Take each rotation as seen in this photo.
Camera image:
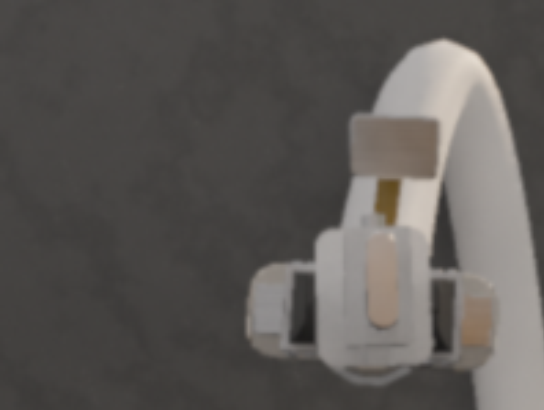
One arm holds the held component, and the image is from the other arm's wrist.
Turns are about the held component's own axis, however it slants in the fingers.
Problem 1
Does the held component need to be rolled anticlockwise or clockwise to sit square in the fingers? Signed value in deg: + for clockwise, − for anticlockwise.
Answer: 5.1

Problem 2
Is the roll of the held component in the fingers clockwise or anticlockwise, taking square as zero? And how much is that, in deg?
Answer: 5.1 degrees anticlockwise
